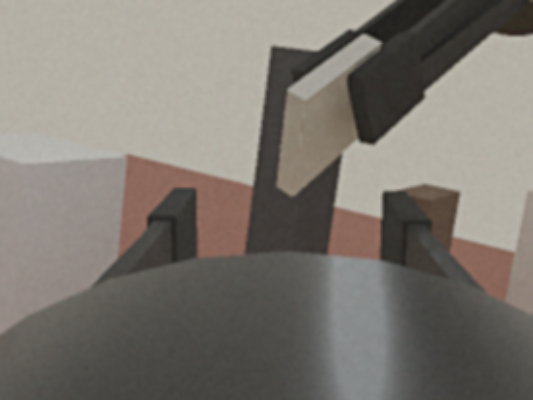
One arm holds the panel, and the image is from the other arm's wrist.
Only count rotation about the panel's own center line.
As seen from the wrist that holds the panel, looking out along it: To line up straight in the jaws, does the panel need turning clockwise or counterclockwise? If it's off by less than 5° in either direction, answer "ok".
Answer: Clockwise

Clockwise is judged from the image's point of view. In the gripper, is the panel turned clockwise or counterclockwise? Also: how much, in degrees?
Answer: Clockwise, 23°
